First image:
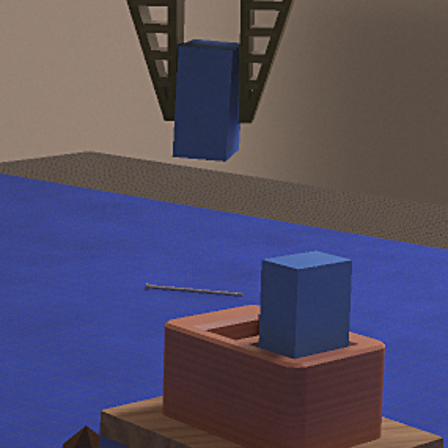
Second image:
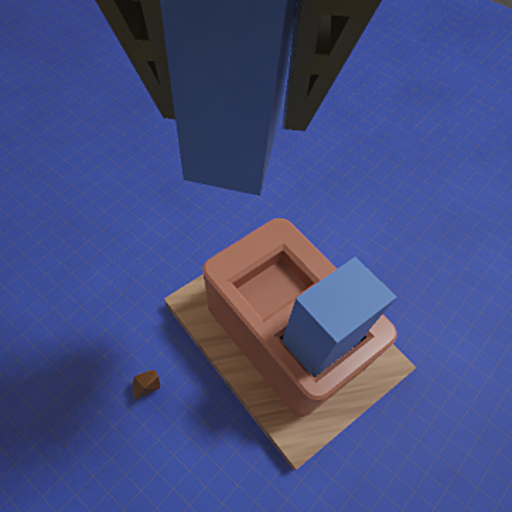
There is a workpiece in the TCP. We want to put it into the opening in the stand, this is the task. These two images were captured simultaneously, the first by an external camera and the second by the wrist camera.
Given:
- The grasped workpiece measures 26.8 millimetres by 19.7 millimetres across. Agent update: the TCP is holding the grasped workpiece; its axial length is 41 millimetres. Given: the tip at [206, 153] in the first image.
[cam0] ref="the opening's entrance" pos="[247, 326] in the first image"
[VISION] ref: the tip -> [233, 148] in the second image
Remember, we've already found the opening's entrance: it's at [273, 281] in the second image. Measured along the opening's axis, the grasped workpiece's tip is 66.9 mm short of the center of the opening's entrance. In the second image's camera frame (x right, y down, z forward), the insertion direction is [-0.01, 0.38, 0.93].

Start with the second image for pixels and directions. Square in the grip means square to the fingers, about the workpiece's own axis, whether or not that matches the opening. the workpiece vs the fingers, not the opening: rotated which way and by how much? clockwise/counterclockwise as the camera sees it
clockwise, 5°
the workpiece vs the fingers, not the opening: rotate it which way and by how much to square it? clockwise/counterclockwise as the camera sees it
counterclockwise, 5°
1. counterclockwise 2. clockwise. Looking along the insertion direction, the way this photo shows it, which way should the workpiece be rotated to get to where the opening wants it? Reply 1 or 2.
2
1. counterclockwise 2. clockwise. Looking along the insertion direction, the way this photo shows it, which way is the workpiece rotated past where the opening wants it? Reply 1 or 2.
1
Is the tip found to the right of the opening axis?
No
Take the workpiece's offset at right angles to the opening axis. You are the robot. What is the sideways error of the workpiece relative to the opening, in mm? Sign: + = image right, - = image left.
-17.3 mm
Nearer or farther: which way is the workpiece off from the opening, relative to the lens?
Nearer
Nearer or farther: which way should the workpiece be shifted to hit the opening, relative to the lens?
Farther
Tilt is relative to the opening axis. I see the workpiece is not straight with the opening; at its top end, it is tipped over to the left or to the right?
It is tipped to the right.
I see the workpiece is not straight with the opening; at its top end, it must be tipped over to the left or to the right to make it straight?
It must be tipped to the left.
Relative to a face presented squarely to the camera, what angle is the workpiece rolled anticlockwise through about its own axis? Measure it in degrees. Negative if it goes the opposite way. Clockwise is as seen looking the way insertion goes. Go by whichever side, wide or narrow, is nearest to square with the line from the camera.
-11
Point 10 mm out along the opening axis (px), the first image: [248, 301]
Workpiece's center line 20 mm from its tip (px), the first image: [209, 100]
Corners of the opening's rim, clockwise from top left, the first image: [199, 326], [257, 315], [294, 326], [236, 338]
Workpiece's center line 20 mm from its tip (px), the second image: [236, 69]
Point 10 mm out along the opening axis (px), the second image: [276, 268]
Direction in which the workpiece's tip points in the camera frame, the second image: [-0.04, 0.35, 0.94]
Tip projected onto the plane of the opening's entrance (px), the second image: [233, 282]
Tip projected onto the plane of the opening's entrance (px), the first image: [201, 327]
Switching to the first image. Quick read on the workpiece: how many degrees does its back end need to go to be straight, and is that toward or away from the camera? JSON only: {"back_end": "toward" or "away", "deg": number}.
{"back_end": "away", "deg": 2}
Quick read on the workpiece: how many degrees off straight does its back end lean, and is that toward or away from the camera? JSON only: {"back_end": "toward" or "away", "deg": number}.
{"back_end": "toward", "deg": 2}
